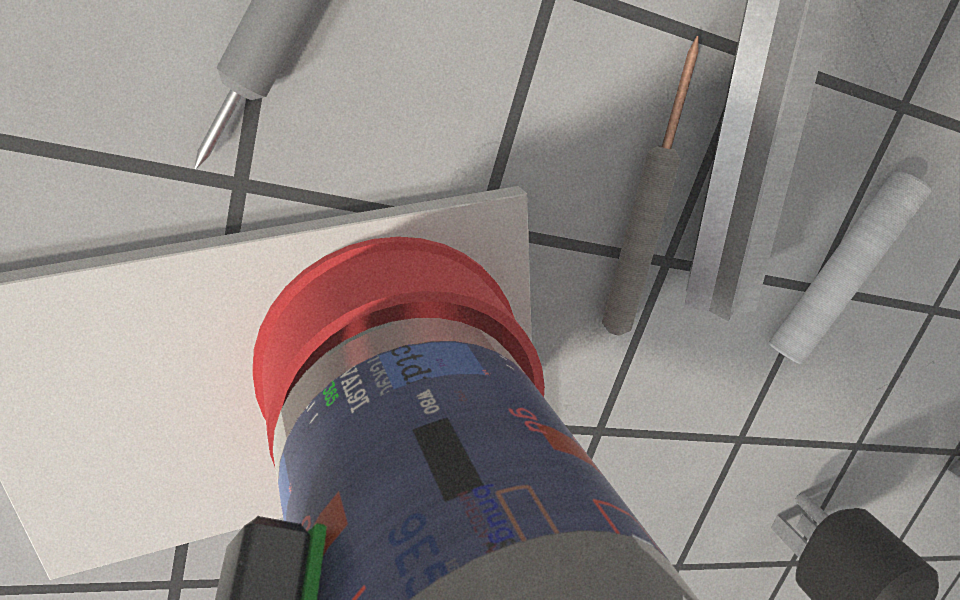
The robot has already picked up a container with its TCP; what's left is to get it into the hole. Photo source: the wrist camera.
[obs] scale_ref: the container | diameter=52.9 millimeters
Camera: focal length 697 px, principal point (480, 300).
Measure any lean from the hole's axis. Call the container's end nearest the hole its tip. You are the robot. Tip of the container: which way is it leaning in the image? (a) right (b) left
b
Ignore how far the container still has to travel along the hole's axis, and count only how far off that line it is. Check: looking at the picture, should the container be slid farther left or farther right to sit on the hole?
Farther right
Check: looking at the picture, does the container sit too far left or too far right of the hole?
Too far left
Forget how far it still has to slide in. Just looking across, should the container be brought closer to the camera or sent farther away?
farther away
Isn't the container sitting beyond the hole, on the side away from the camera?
No
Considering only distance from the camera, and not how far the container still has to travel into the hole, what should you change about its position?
Move it farther from the camera
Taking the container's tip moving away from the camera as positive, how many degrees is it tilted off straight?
-2°
